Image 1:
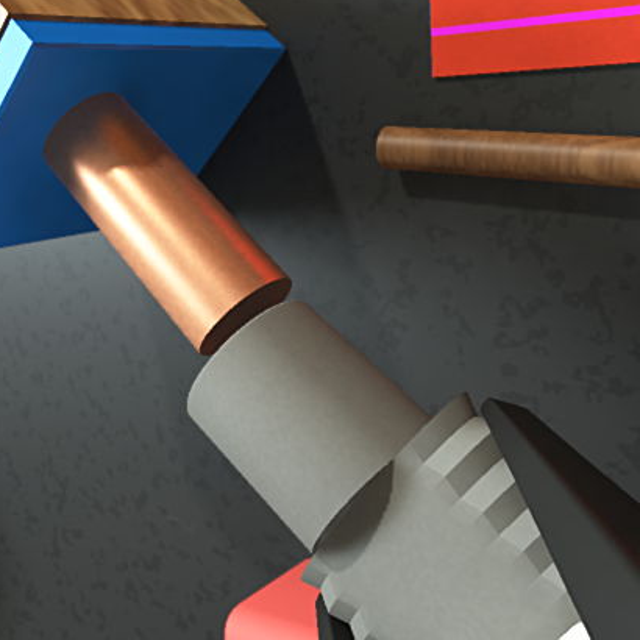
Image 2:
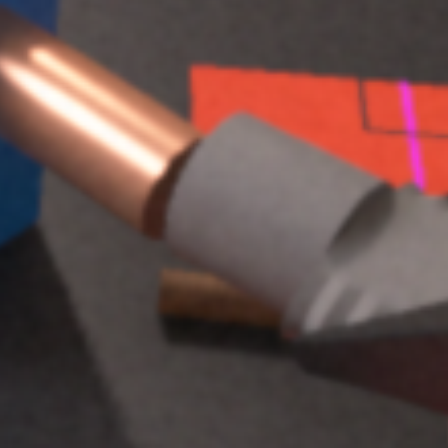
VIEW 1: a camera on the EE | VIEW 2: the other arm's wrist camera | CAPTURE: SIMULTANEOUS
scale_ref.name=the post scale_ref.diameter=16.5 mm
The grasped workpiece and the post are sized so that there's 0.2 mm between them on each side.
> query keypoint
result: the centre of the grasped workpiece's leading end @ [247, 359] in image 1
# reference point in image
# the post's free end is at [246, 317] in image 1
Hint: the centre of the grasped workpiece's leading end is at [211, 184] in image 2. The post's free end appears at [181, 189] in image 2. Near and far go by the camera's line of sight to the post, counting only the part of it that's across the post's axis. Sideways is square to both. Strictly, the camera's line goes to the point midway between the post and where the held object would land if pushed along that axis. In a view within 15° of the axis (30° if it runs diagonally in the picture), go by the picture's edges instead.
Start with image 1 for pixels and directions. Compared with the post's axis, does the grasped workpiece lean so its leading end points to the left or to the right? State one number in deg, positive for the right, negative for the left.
-5
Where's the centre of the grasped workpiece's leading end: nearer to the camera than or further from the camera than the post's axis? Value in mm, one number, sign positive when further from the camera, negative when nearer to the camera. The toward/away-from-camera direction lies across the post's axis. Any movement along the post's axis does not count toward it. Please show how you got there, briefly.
Image 1: leading end at [247, 359], post at [246, 317]
Image 2: leading end at [211, 184], post at [181, 189]
Let g be the gap along the axis, d the offset away from image 1's camera, and s the offset to the right in image 1
s ≈ -3.6 mm
In image 1 it looks 4.3 mm out along the axis: 0.96 g + 0.26 d = 4.3
In image 2 it looks -2.7 mm across the axis (down is positive): 0.98 d - 0.19 s = -2.7
Solving: g = 5.4 mm, d = -3.5 mm
=> -3.5
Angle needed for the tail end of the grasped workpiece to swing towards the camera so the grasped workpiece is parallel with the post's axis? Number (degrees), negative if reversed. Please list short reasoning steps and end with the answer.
If it were straight, the grasped workpiece would be seen about 77° from end-on
It's seen about 72° from end-on
Its tail end leans 77 - 72 = 5° nearer to the camera, so its leading end points further from the camera
=> -5
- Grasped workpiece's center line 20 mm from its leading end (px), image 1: [363, 476]
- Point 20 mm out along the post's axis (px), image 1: [347, 435]
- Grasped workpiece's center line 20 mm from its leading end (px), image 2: [336, 248]
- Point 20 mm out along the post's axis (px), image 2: [291, 263]
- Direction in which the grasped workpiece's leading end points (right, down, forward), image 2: [-0.80, -0.46, 0.39]
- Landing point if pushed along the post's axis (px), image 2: [181, 165]
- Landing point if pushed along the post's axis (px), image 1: [221, 328]
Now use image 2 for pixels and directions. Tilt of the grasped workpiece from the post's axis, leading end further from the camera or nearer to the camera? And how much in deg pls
Nearer, 4°
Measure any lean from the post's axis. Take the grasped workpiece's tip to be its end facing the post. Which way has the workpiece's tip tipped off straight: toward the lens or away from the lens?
Toward the lens, by 4°.
